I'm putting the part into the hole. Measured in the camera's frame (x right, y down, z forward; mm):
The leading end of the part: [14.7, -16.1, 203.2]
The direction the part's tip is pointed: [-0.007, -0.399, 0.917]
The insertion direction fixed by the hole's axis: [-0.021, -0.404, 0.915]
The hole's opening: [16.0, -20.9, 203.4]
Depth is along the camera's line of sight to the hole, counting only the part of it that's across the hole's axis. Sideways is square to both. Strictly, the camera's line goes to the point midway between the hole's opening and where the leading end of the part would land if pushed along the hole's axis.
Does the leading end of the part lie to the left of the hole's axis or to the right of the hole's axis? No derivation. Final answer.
Left
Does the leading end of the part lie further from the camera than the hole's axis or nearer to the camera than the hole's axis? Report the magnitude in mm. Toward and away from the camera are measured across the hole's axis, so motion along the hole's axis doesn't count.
Further, 3.7 mm
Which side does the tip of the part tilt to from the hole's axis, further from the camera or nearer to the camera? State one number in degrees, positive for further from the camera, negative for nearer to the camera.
1
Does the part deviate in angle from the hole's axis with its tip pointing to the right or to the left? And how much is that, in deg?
Right, 1°
